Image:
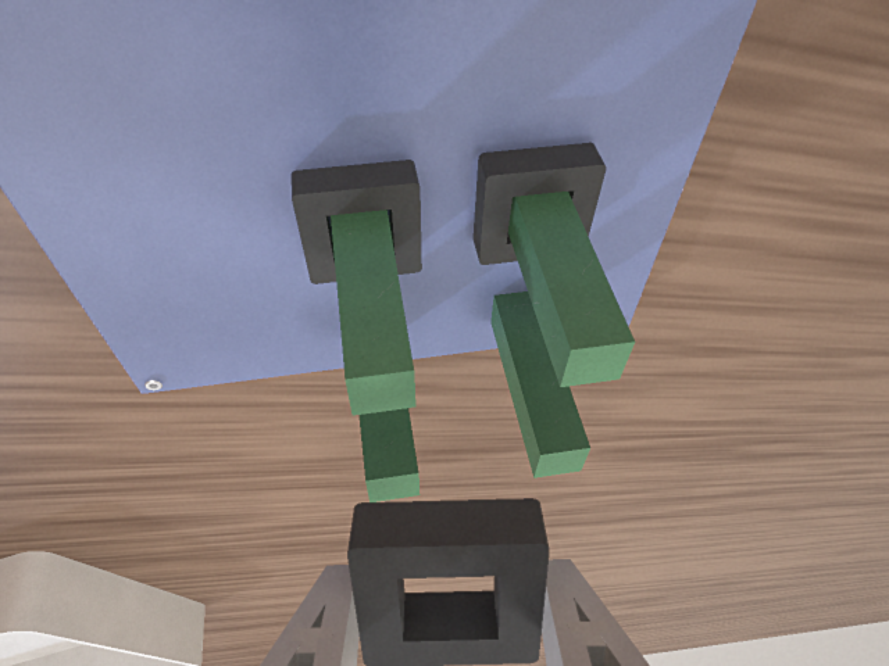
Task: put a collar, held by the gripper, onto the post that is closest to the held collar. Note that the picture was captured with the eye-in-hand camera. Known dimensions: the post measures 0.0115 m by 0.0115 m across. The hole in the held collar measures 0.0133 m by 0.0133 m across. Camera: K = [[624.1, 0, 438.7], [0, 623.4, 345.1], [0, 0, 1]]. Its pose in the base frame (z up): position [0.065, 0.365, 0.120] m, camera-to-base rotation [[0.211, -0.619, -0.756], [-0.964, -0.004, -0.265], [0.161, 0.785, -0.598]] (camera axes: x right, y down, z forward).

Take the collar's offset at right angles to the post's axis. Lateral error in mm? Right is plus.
6 mm
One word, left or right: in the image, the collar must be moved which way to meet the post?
left
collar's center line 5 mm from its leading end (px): (449, 591)
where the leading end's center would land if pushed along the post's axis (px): (418, 389)
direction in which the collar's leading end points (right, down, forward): [-0.01, -0.52, 0.85]
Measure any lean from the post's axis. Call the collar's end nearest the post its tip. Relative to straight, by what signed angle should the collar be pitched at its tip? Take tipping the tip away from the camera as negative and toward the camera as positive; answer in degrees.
+22°
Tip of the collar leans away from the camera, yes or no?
Yes
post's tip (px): (382, 393)
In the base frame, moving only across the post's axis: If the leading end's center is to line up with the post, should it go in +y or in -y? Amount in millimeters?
6 mm +y
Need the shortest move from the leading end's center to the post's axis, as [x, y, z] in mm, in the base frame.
[-1.3, 6.2, 0.0]
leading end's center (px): (448, 561)
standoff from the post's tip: 30 mm
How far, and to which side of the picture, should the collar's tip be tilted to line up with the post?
7° to the left
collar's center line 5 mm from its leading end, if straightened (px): (454, 597)
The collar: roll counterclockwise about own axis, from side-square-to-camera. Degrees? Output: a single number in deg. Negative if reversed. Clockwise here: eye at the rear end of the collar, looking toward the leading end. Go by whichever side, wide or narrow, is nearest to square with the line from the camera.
0
